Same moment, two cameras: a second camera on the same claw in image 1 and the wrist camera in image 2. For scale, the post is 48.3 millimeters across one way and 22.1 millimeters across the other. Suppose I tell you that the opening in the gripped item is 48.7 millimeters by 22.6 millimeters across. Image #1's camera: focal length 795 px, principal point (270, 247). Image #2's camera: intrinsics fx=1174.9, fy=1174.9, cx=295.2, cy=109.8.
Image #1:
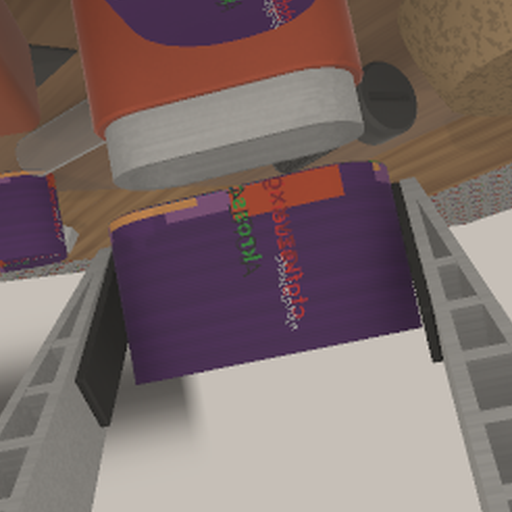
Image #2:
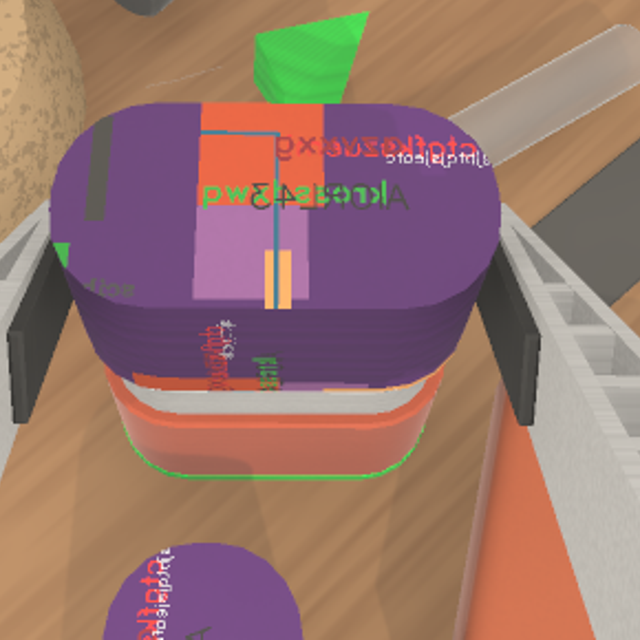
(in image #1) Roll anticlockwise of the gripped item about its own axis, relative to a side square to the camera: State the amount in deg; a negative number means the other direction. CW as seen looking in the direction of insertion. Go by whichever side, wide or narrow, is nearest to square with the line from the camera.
9.6
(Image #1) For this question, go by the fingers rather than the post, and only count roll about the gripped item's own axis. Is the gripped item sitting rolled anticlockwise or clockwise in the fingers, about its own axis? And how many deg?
0.0°
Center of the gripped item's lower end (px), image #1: (247, 199)
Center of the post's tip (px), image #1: (238, 158)
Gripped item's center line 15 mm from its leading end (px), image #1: (262, 277)
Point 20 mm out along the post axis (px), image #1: (259, 261)
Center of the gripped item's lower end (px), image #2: (275, 297)
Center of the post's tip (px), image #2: (275, 318)
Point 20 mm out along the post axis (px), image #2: (275, 262)
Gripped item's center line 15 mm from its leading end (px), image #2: (275, 252)
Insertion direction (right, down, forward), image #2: [-0.02, 0.52, 0.85]
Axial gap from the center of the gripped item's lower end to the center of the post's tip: 8.0 mm
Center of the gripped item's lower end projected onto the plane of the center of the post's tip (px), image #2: (275, 318)
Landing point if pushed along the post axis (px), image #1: (238, 158)
